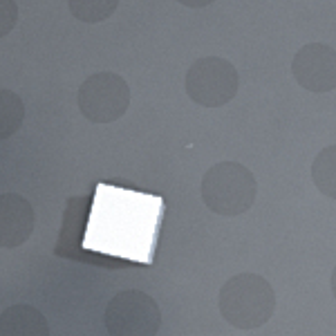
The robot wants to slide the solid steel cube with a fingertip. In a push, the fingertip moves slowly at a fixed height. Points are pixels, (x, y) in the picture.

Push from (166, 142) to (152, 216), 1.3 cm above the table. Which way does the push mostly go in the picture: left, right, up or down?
down

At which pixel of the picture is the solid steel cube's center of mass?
(125, 225)

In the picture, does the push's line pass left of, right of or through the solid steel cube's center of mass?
Right of it

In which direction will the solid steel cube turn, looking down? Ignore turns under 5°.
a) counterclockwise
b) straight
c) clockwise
c
